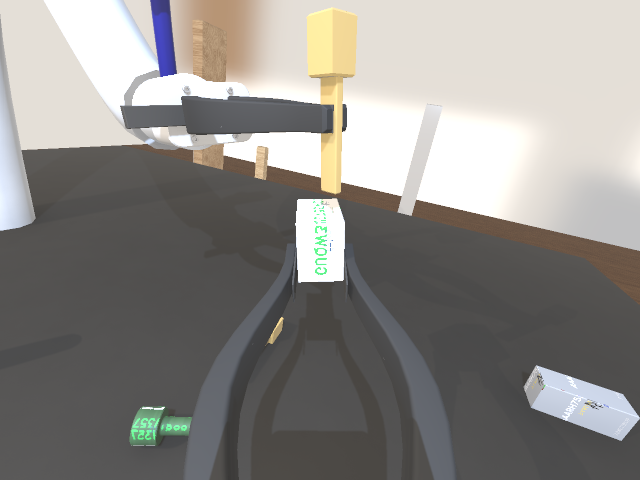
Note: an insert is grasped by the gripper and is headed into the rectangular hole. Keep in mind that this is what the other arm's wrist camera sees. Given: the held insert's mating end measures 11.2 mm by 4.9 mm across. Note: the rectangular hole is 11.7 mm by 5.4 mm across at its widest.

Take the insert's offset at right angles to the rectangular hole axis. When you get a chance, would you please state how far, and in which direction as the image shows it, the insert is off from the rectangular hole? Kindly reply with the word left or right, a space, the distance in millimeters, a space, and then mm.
right 1.2 mm
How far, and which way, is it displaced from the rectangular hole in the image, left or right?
1.2 mm right
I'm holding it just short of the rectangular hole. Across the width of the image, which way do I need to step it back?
To the left.
